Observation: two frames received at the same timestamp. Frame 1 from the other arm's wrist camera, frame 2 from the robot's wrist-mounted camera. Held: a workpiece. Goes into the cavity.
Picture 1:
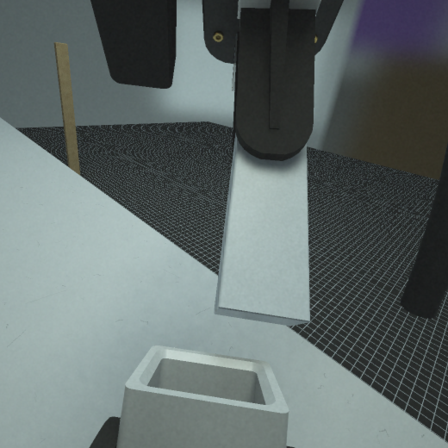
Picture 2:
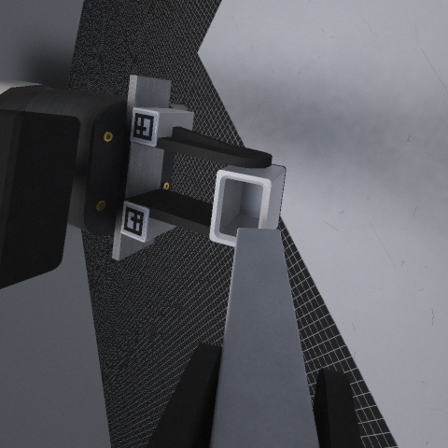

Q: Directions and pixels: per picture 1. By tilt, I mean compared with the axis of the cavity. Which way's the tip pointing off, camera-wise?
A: Toward the camera.
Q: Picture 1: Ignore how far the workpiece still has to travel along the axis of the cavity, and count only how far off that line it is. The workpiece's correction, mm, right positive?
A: -10 mm
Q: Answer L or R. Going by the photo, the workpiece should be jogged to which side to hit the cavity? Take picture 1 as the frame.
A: L
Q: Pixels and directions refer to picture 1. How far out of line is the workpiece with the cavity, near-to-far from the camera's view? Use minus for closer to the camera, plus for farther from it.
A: +13 mm
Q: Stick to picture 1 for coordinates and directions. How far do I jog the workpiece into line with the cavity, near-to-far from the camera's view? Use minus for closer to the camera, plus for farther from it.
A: -13 mm
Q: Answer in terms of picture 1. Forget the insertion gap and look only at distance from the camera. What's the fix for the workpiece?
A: Move it toward the camera.
